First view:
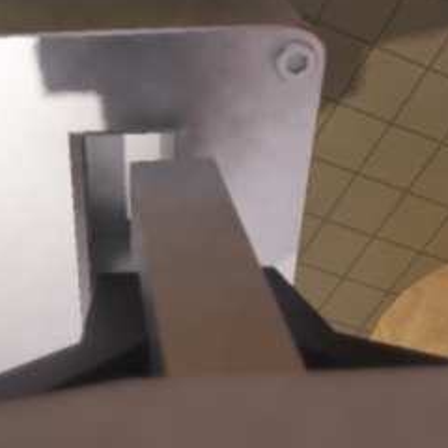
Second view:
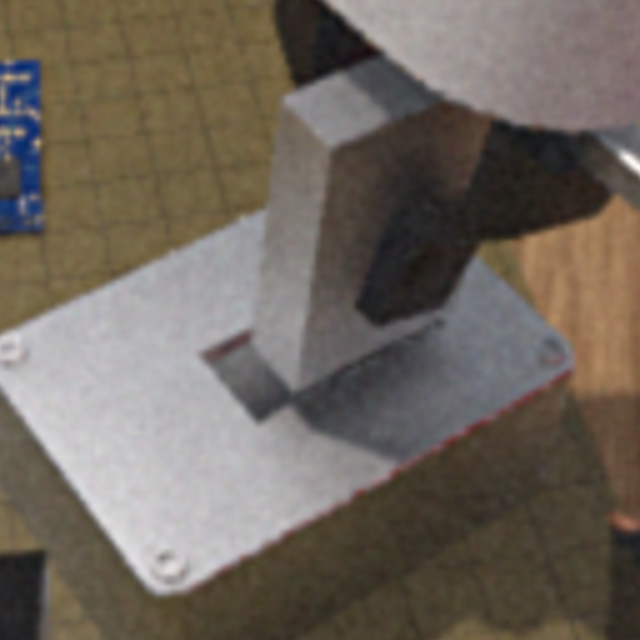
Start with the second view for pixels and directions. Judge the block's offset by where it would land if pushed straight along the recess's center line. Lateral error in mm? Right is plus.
5.7 mm

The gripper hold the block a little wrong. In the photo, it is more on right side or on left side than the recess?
Right side

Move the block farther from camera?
Yes

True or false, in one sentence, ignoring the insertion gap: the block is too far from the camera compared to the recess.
False, it is not too far from the camera.

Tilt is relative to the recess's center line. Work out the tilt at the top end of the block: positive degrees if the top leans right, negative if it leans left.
+3°

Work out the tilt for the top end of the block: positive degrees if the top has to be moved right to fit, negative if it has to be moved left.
-3°

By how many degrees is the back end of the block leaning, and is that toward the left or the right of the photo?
3°, toward the right.
